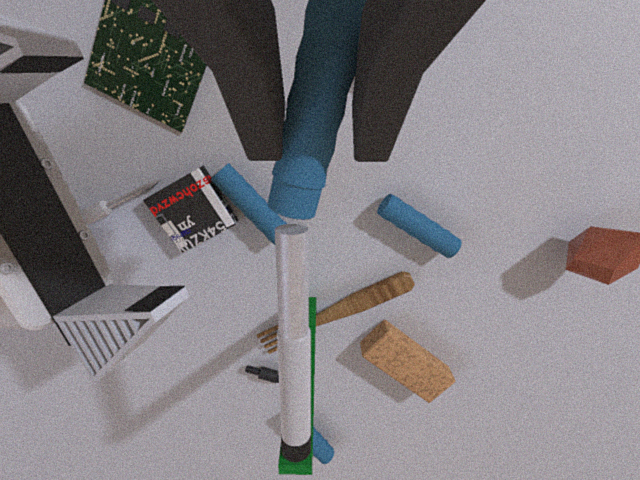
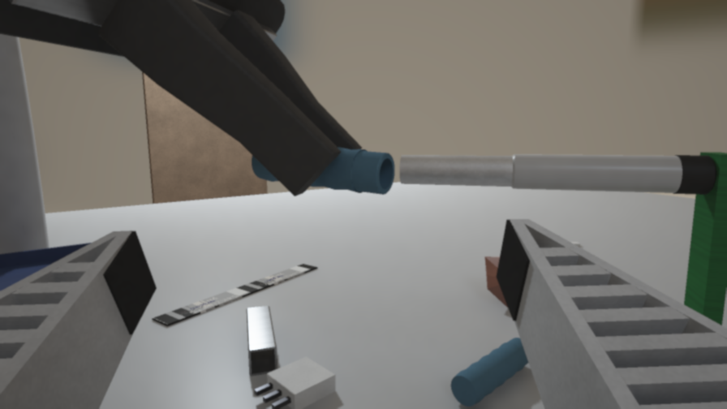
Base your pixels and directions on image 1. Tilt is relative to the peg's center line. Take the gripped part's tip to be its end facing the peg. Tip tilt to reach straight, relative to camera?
4° toward the camera.
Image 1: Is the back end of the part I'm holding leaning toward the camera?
Yes.
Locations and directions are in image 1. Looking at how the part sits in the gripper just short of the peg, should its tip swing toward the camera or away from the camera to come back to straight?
Its tip should swing 4° toward the camera.
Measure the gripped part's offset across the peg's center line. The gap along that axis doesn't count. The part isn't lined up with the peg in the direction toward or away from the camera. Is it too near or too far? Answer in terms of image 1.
Too far
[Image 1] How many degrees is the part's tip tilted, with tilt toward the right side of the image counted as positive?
-14°
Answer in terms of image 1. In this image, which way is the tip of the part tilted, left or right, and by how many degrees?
Left, 14 degrees
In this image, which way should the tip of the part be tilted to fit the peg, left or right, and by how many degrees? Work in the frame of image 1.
Right, 14 degrees
